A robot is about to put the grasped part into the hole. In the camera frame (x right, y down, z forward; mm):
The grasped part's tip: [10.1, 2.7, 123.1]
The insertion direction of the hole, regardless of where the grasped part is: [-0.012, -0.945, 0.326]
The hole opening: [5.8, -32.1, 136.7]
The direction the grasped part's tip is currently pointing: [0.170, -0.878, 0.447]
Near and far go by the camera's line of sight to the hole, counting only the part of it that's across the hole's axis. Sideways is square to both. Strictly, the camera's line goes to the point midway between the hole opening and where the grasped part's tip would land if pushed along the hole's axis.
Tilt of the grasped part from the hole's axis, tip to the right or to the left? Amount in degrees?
10° right
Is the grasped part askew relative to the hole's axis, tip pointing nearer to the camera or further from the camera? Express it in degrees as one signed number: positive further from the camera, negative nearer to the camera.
+9
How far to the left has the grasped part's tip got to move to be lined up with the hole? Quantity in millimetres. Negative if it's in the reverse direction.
+3.9
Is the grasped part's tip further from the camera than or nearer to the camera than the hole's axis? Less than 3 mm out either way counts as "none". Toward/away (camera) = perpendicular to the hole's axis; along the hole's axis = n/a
none
